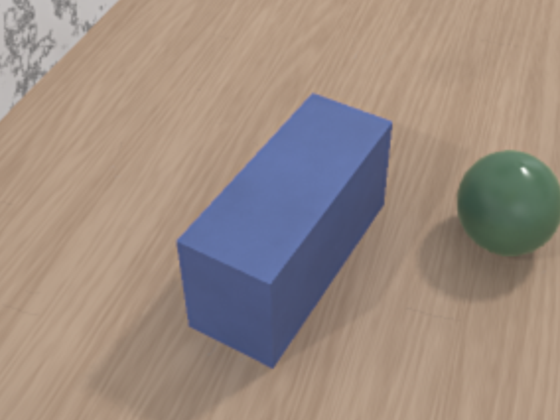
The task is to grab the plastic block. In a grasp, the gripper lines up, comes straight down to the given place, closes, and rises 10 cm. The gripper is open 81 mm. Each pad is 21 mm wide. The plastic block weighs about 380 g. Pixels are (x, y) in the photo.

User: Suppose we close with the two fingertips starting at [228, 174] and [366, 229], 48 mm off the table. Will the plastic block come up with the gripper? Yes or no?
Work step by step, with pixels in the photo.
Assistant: Way in: clear.
The fingers overlap it by 18 mm from their tips.
Width at the pads: 49 mm
Once gripped, the pads press on it head-on.
Weight: about 380 g
Center of mass: [294, 220], 1 mm horizontally from the middle of where it's gripped
The pads can hold that.
Answer: Yes
